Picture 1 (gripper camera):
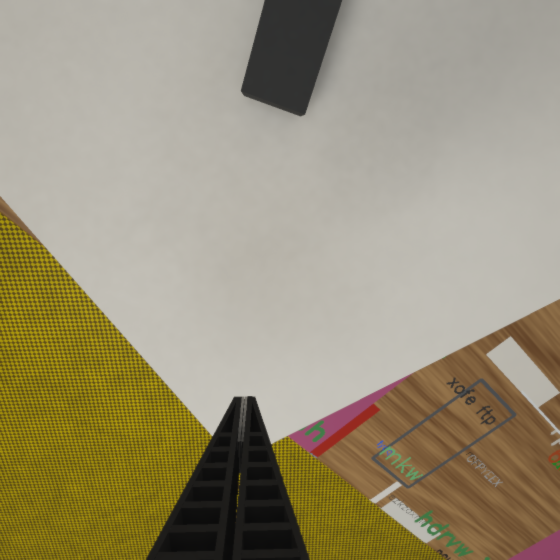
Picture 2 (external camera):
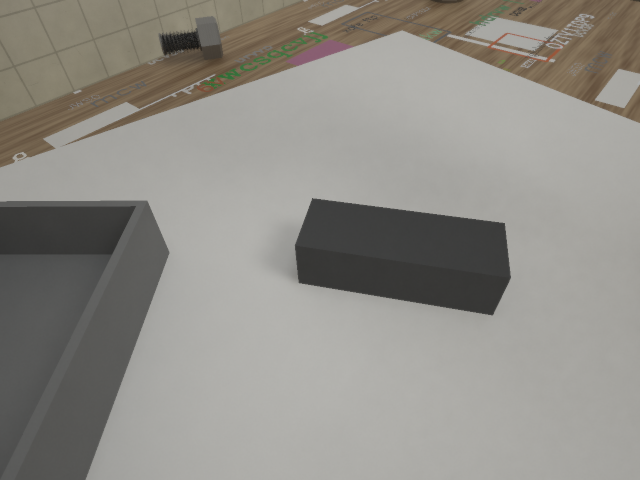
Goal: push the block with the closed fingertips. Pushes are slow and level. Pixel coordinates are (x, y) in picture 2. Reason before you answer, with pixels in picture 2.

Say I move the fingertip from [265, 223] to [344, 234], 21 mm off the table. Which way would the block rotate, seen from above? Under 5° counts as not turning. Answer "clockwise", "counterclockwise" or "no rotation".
Center of mass: [398, 254]
The line of the push goes through the center of mass.
That leaves almost no lever to turn it.
Answer: no rotation
